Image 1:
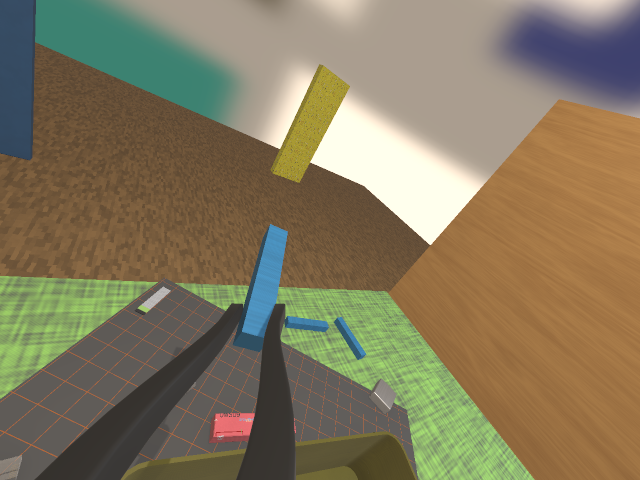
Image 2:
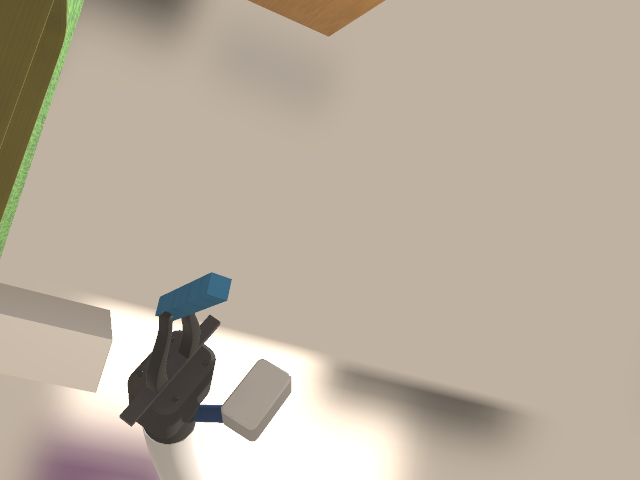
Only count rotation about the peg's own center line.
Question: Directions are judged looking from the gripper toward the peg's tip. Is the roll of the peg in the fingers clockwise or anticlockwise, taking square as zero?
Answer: Clockwise
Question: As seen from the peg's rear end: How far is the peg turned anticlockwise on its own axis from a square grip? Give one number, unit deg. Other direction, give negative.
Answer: -29
